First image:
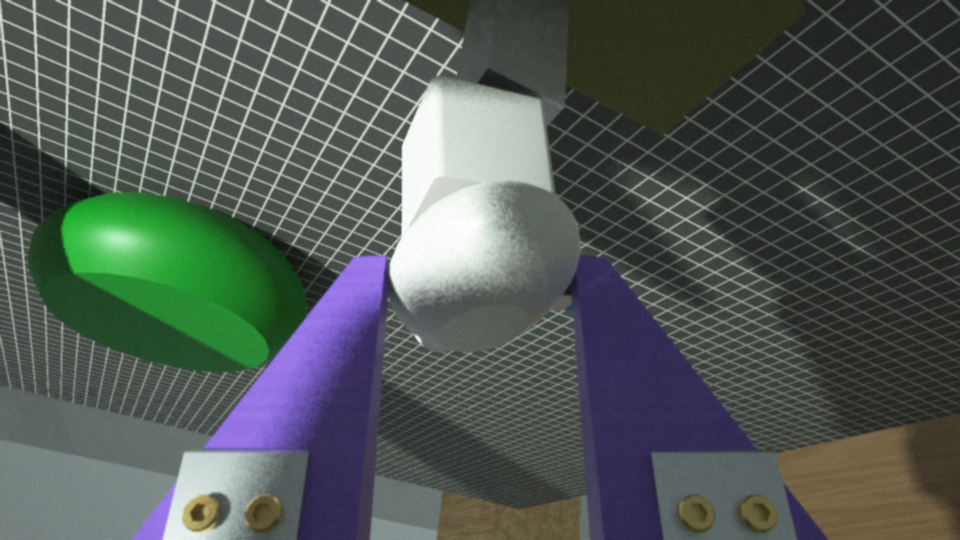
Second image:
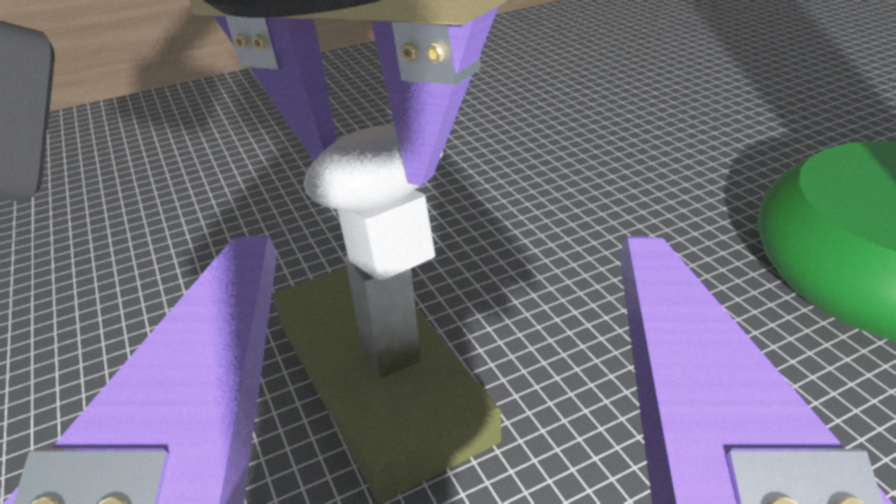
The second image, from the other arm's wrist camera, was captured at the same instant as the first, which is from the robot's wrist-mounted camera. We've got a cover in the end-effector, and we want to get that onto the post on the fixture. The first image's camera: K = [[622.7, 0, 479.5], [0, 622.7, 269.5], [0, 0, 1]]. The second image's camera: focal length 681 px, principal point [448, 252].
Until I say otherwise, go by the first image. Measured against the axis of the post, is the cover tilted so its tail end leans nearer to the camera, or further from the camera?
Further

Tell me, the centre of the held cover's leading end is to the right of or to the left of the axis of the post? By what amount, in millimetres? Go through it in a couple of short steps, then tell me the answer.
Leading end at [470, 125], post at [504, 115]
Gap along the axis ≈ 3.3 mm
Pushed straight on, it lands at [472, 113]
Its miss has a component of 32.6 px to the left
Scale that way ≈ 4.99 px/mm
Offset = 32.6 / 4.99 = 6.5 mm
Answer: 6.5 mm left

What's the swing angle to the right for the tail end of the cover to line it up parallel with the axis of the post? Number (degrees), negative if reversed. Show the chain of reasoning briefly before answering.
Leading end at [470, 125]
30 mm back along its center line: [478, 258]
If it were straight, that would be at [451, 250]
The difference has a component of 27.6 px to the right
At about 5.75 px/mm, that's 27.6 / 5.75 = 4.8 mm
Its tail end leans asin(4.8 / 30) = 9° that way, so its leading end points to the left
Answer: -9

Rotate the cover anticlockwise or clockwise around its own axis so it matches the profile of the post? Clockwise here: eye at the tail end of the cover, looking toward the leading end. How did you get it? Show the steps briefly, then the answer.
Across its leading end, its midline runs from [415, 113] to [521, 136]
Matched to the post, that would run from [418, 108] to [518, 140]
So it's rolled about 7° anticlockwise
Answer: Clockwise

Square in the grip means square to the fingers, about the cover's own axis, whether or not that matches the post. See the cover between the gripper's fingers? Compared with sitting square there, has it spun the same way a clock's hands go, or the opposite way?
It has spun the same way as a clock's hands, by 21°.

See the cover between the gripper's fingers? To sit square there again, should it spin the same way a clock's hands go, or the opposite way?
It should spin the opposite way to a clock's hands, by 21°.
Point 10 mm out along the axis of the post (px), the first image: [500, 152]
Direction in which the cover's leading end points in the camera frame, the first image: [-0.05, -0.89, 0.46]
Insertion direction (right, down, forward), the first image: [0.10, -0.84, 0.53]
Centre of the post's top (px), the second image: [377, 260]
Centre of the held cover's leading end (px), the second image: [391, 258]
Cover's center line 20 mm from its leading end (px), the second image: [380, 204]
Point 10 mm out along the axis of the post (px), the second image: [373, 236]
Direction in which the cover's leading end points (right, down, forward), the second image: [0.14, 0.88, 0.46]
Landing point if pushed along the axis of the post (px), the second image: [392, 265]
